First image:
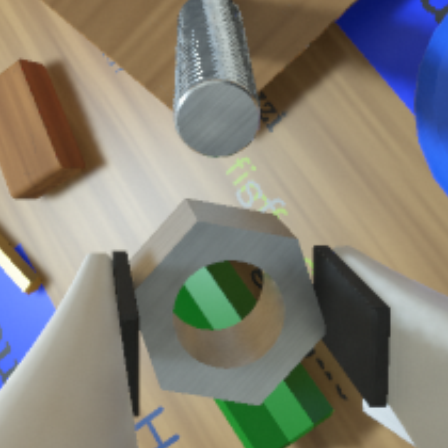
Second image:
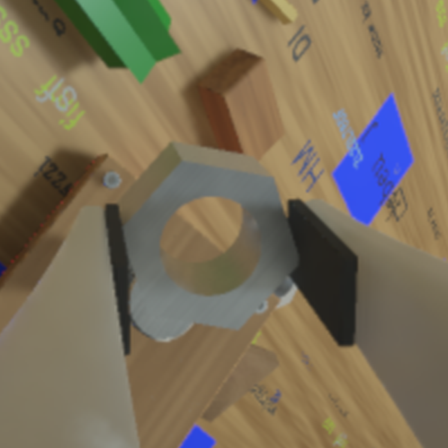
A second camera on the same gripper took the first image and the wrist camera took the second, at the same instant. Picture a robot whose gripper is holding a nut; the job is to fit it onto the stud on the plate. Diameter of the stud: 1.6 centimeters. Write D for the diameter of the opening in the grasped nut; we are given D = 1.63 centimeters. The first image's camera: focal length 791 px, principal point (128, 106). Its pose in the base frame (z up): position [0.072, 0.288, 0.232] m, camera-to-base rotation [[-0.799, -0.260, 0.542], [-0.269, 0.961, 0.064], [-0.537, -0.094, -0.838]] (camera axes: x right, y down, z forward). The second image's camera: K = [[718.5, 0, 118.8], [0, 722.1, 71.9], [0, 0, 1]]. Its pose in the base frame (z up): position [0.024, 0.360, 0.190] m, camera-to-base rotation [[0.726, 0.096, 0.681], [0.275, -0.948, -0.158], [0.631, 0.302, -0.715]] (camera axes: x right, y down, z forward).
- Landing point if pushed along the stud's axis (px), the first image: (209, 205)
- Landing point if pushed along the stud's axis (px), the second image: (164, 213)

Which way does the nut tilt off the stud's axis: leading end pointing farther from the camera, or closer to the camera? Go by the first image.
Farther

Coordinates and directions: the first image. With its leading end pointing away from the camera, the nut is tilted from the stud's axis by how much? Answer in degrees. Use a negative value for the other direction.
15.8

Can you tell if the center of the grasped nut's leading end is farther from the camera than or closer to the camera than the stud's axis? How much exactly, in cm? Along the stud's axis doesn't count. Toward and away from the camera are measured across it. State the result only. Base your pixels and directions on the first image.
Farther, 1.75 cm

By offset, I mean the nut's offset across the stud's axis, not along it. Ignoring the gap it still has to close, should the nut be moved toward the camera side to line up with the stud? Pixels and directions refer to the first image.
Yes
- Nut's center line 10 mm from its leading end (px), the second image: (206, 238)
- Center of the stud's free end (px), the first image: (217, 120)
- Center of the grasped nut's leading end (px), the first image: (213, 281)
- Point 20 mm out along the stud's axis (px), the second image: (191, 319)
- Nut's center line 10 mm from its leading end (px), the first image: (224, 305)
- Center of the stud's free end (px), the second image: (164, 301)
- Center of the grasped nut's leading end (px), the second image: (196, 218)
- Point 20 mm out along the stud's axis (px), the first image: (222, 174)

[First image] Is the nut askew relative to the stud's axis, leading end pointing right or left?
Left

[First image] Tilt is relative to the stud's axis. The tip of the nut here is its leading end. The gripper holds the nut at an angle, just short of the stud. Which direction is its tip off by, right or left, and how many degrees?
Left, 8.7 degrees
